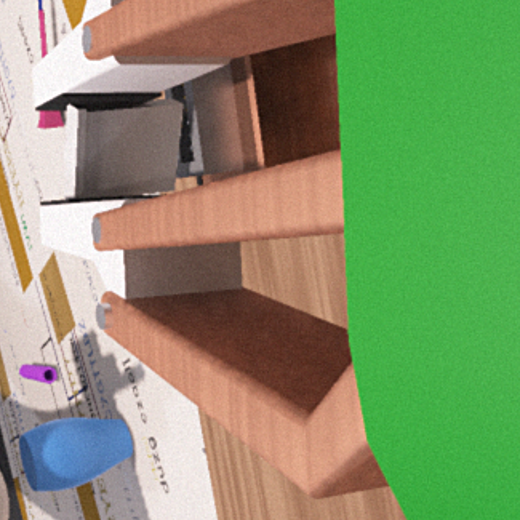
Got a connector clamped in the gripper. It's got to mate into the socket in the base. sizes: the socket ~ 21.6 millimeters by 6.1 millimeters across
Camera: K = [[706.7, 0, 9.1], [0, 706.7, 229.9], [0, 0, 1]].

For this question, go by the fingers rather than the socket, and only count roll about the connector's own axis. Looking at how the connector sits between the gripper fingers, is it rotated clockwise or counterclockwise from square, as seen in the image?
Clockwise
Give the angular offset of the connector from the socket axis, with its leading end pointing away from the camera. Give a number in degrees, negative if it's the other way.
1
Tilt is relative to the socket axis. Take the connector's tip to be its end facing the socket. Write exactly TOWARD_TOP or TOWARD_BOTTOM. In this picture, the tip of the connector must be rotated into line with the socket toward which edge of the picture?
TOWARD_TOP
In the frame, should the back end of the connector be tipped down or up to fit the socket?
down
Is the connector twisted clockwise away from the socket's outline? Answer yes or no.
Yes
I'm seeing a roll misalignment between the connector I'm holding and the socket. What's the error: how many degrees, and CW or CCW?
23° CW
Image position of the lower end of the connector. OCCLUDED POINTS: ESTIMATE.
(173, 145)
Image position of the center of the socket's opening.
(181, 117)
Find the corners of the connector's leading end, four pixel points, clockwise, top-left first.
(172, 98), (184, 103), (175, 190), (163, 183)
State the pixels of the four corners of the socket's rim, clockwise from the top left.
(168, 73), (181, 68), (194, 161), (181, 163)
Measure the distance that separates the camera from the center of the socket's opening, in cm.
17.4 cm
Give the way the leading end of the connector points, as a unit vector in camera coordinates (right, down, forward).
[0.95, -0.13, 0.28]
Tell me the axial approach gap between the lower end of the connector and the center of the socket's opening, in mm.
3.2 mm
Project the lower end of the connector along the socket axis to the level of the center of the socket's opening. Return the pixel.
(185, 143)
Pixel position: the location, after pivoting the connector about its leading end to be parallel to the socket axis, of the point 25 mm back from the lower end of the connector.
(75, 159)
